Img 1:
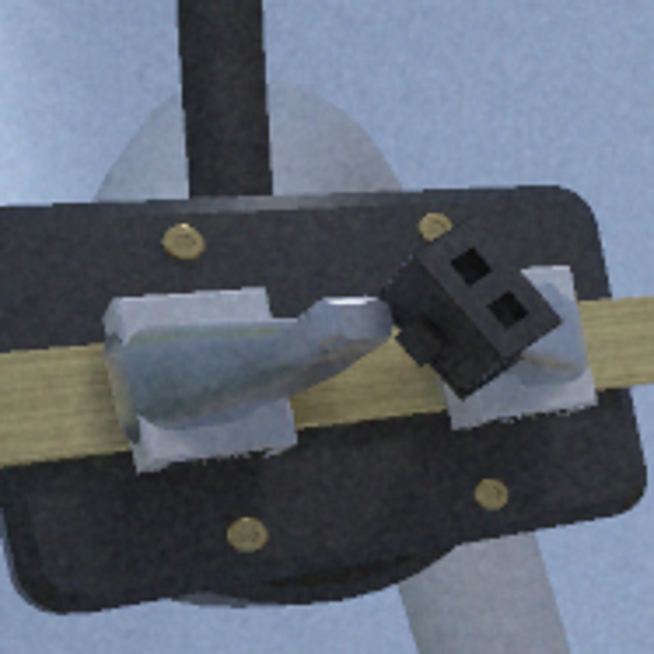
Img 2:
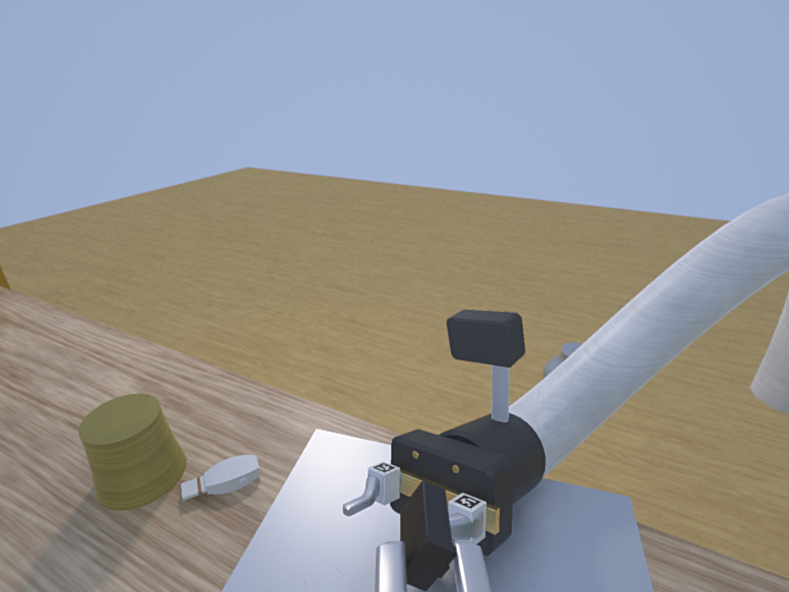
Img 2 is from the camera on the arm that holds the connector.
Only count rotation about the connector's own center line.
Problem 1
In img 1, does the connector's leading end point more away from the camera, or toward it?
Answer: Toward
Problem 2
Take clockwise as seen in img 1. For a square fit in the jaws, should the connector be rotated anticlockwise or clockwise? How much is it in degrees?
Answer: 28° clockwise
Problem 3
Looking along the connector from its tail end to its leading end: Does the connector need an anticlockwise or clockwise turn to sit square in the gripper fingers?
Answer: Anticlockwise
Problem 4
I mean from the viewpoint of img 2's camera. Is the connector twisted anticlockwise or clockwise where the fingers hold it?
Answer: Clockwise
